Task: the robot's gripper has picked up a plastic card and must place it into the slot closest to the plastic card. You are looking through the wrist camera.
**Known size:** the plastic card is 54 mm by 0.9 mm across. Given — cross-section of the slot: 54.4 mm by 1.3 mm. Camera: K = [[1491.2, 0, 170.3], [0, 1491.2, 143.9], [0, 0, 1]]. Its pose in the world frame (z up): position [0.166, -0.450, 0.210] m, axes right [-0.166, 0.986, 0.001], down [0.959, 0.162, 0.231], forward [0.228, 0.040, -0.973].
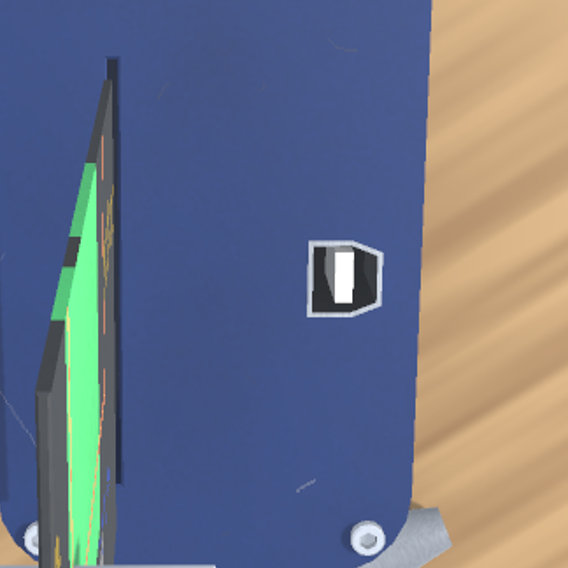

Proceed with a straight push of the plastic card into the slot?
Yes. It's lined up and straight, so guide it straight in.

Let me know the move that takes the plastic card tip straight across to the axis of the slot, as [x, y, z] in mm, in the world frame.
[-0.1, 0.0, 0.0]

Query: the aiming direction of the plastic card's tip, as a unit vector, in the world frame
[-0.01, 0.00, -1.00]

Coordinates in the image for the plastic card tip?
(110, 311)

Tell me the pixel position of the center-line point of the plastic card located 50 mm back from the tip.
(86, 524)

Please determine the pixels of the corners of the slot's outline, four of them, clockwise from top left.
(106, 67), (117, 67), (120, 477), (110, 477)

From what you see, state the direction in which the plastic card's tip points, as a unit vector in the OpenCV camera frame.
[0.00, -0.24, 0.97]

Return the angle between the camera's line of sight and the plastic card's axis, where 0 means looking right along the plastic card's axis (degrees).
20°

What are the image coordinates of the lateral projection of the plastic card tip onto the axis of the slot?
(110, 311)

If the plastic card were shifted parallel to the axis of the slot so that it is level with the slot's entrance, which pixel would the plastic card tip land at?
(114, 279)
